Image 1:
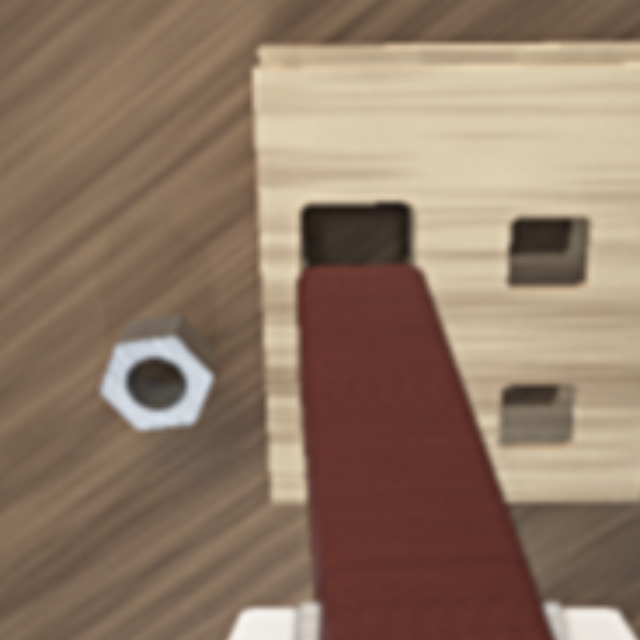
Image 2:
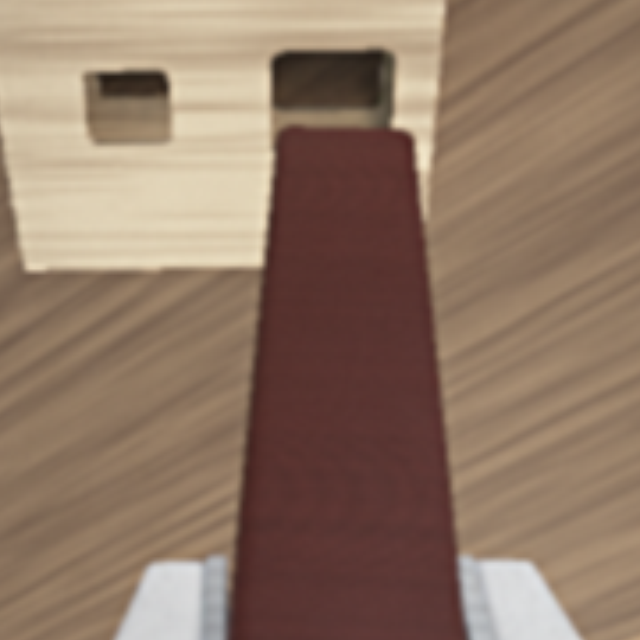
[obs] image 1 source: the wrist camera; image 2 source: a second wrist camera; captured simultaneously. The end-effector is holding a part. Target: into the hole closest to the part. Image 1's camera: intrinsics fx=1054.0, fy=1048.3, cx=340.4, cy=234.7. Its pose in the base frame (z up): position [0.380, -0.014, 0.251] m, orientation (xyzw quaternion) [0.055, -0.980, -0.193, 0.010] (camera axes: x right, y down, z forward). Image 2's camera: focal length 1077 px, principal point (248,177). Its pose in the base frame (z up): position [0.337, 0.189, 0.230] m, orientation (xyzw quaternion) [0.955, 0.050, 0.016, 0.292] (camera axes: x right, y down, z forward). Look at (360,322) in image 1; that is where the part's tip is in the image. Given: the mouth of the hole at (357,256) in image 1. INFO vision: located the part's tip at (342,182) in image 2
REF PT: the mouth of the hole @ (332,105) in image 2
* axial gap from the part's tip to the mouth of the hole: 3.0 cm
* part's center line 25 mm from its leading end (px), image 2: (342,267)
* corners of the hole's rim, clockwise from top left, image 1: (297,202), (417,201), (415,307), (301,308)
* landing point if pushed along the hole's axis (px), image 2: (332,100)
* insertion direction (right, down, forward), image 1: [0.00, -0.38, 0.93]
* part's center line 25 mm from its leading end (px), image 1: (373,386)
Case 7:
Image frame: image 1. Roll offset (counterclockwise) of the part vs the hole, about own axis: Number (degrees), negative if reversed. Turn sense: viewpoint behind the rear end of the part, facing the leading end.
-1
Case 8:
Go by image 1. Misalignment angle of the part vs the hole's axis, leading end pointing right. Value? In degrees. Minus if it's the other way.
-4
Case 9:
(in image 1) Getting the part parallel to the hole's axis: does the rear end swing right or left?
left
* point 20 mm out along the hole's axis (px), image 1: (359,294)
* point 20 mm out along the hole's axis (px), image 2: (338,157)
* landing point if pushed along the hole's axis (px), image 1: (358,260)
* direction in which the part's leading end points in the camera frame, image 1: [-0.07, -0.38, 0.92]
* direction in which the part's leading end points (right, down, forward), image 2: [0.07, -0.56, 0.82]
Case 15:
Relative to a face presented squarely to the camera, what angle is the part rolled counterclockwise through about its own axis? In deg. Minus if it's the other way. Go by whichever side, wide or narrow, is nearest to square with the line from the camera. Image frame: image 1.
-10
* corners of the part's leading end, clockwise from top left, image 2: (280,126), (411,130), (401,234), (279,230)
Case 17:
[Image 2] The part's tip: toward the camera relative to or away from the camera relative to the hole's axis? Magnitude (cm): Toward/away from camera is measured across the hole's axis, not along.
0.1 cm toward
